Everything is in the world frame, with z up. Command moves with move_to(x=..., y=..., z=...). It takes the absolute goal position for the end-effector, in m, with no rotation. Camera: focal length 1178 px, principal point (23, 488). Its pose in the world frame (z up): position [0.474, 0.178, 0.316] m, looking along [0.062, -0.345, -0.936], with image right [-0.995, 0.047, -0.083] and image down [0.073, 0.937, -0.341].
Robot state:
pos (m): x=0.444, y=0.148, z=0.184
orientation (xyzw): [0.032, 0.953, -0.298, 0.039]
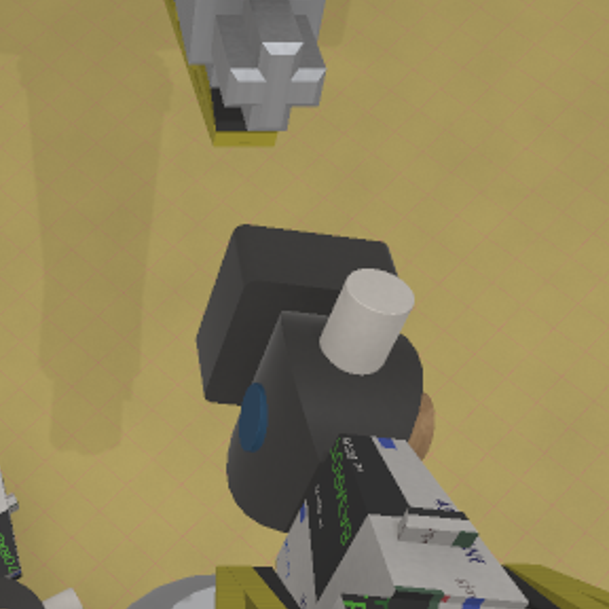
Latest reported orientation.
[0.032, 0.953, -0.298, 0.039]
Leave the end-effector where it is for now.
move_to(x=0.444, y=0.148, z=0.184)
